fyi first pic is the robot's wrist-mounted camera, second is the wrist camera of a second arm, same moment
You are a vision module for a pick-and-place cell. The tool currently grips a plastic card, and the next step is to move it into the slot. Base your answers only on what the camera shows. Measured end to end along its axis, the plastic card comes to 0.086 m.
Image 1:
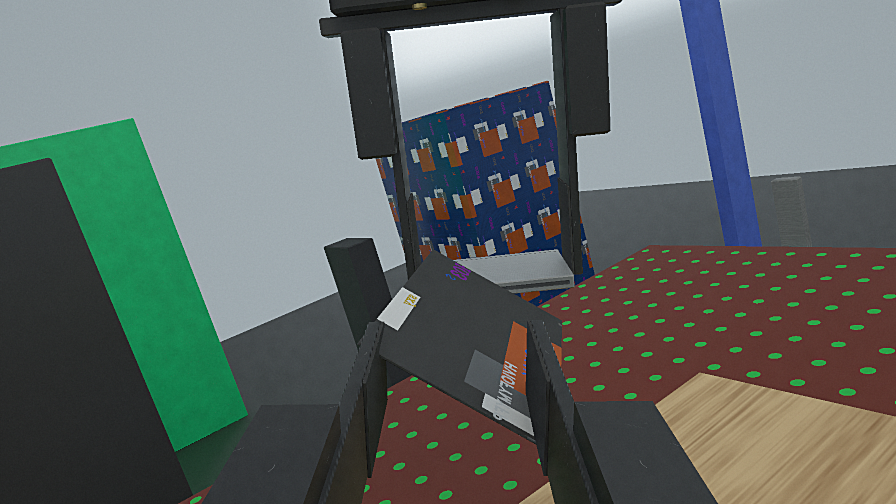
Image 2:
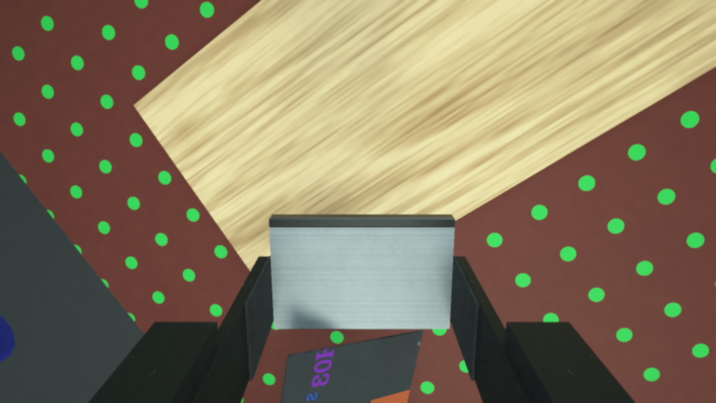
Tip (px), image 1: (496, 285)
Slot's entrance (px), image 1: (496, 289)
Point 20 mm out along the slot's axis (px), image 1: (500, 307)
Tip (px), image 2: (361, 341)
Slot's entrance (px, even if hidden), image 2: (361, 325)
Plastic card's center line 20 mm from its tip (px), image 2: (351, 393)
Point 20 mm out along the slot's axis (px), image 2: (361, 378)
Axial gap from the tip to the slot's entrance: 4 mm
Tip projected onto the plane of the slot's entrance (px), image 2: (361, 330)
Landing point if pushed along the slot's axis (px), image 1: (496, 282)
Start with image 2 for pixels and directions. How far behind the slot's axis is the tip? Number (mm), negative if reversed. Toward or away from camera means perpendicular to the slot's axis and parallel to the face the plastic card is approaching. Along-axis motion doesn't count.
-3
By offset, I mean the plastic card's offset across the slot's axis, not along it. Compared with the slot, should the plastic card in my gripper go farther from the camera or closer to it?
It should go farther from the camera.
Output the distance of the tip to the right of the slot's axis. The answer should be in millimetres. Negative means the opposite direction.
0
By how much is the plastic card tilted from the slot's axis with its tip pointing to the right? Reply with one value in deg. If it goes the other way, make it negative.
10
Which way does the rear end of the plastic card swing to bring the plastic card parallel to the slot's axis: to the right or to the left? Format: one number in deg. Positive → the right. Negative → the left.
10
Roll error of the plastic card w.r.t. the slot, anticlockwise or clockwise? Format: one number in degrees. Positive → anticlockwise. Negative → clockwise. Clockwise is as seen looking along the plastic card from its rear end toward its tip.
-33
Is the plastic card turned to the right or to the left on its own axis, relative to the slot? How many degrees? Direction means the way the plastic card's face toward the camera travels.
Right, 33°
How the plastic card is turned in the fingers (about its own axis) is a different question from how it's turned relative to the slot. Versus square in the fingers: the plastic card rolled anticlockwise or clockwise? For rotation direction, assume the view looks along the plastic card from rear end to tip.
Clockwise
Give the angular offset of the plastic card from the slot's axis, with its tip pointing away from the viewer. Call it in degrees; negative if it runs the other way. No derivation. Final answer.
1
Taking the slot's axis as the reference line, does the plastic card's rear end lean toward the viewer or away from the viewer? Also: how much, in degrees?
Toward, 1°
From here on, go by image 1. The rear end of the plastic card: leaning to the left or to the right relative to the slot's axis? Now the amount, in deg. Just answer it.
Left, 10°
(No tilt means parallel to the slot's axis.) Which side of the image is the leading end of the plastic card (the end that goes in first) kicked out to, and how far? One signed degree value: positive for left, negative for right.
-10°
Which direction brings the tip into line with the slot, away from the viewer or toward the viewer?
Away
